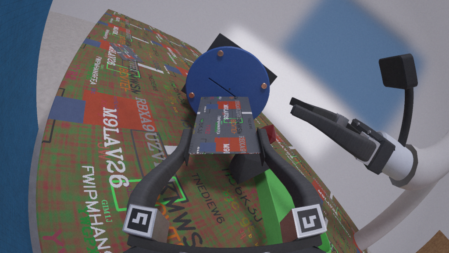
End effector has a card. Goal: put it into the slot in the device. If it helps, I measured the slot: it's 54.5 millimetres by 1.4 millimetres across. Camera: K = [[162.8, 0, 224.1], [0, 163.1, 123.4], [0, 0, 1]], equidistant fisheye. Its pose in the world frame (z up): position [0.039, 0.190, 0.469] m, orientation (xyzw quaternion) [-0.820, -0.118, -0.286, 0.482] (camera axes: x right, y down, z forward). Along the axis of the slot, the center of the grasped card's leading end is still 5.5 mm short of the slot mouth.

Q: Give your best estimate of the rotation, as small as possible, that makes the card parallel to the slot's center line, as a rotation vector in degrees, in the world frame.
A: [-9, 1, -10]
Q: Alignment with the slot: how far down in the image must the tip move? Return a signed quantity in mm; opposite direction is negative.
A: -5
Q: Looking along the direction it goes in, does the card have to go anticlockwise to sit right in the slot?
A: No
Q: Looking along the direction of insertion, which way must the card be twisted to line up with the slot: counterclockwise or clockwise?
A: clockwise
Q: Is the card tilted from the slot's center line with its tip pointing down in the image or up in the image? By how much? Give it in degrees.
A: 13° up
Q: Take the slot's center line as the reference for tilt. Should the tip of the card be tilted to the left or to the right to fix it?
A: The tip should be tilted to the right.
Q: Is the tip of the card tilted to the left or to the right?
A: The tip is tilted to the left.
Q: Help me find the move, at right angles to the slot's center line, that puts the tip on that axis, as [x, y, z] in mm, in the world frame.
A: [-0.2, 0.0, 6.2]
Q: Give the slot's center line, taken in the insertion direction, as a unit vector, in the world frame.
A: [0.16, 0.99, 0.00]
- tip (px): (224, 96)
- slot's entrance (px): (227, 91)
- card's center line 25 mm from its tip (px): (224, 108)
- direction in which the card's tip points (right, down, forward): [0.00, -0.62, 0.79]
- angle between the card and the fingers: 0°
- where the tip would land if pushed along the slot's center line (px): (224, 95)
